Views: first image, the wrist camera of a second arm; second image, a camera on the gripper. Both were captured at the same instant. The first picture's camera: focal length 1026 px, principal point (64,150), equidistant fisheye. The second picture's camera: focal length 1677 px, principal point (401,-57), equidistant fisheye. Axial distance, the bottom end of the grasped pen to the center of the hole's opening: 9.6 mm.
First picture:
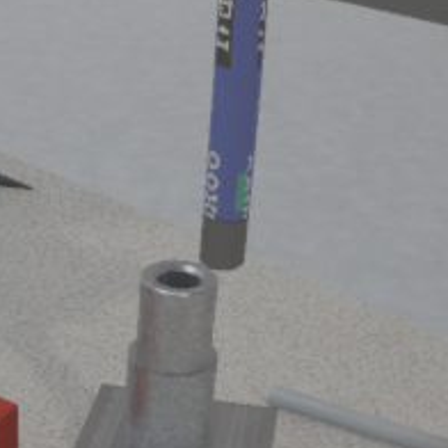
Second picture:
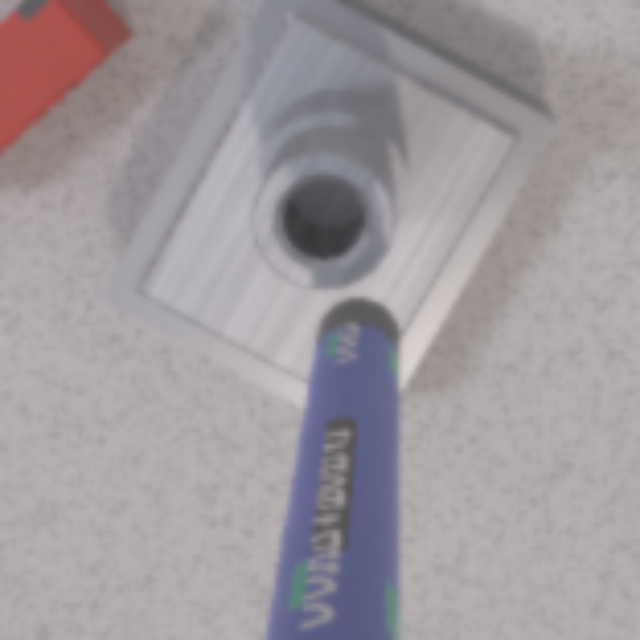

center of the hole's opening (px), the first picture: (179,276)
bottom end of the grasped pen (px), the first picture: (221,262)
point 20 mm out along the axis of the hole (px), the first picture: (185,203)
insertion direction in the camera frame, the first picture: [-0.03, 0.94, 0.34]
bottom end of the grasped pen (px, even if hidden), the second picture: (358,334)
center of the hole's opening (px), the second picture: (323,222)
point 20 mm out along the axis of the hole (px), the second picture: (315,257)
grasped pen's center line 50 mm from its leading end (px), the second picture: (347,468)
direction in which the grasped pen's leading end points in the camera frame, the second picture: [0.00, -0.06, 1.00]
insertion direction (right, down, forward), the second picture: [0.00, -0.06, 1.00]
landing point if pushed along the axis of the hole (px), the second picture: (360,315)
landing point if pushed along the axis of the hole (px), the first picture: (217,298)
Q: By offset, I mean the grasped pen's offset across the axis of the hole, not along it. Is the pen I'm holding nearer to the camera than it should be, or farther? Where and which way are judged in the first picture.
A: It's nearer than it should be.
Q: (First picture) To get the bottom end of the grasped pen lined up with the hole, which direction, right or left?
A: left
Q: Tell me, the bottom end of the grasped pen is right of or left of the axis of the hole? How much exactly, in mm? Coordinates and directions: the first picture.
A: right, 10.0 mm
